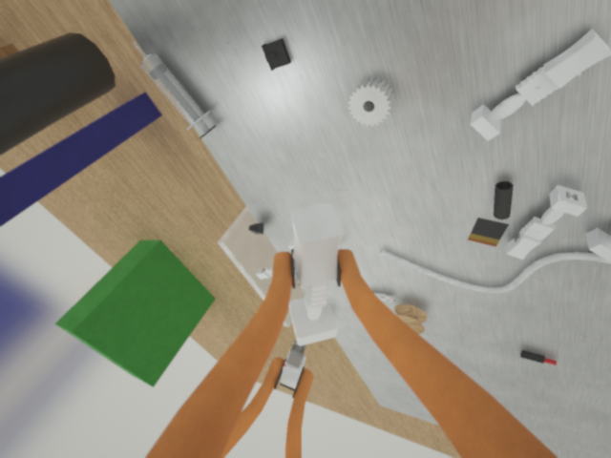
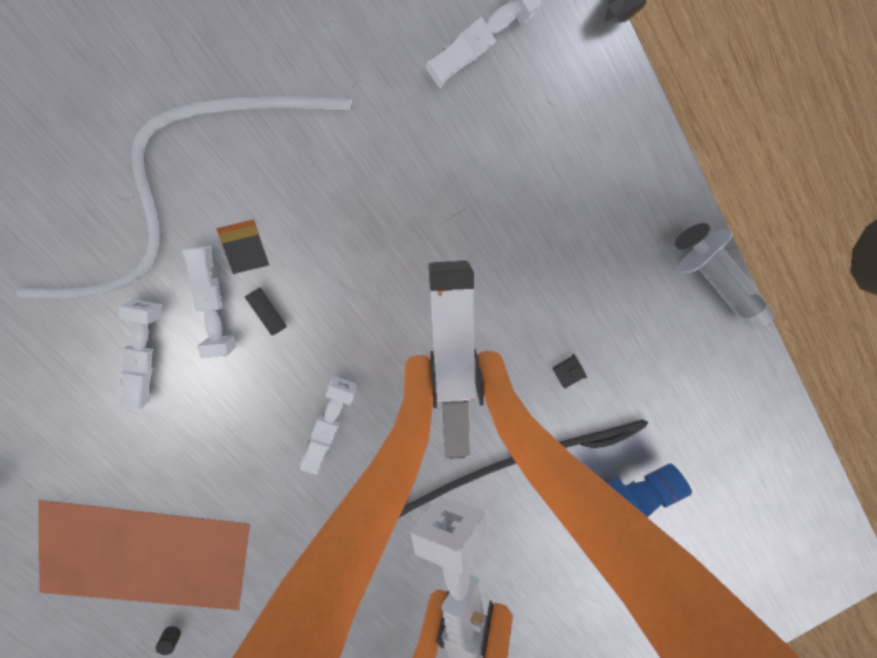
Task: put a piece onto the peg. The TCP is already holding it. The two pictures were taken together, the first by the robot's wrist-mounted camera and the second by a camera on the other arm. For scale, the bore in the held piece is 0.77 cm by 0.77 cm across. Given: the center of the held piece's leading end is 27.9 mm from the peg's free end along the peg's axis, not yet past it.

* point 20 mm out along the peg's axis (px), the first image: [302, 331]
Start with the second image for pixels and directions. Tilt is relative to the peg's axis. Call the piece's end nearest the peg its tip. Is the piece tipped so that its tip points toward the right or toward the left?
Its tip points toward the left.
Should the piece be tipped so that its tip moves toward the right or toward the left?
Its tip should move toward the right.
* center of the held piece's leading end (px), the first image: [312, 323]
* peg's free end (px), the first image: [298, 347]
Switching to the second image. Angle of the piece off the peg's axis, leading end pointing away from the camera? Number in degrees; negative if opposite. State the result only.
+2
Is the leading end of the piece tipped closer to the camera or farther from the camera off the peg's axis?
farther
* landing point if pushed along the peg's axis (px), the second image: [444, 448]
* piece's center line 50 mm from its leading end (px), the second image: [468, 635]
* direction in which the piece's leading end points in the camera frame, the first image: [0.02, 0.69, 0.73]
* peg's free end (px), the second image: [456, 452]
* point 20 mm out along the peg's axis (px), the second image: [458, 506]
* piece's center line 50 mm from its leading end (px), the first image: [314, 260]
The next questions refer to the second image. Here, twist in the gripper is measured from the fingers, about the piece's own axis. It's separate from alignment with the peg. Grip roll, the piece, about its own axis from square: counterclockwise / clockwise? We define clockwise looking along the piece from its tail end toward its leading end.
counterclockwise
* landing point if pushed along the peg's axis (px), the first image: [305, 346]
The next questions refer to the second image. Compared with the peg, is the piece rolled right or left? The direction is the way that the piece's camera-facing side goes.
left
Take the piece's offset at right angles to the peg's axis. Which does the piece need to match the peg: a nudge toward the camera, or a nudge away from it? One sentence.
It needs a nudge toward the camera.
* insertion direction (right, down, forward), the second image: [-0.05, -0.94, -0.34]
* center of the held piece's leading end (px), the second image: [448, 521]
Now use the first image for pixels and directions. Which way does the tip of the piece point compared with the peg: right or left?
Right
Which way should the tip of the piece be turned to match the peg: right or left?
Left
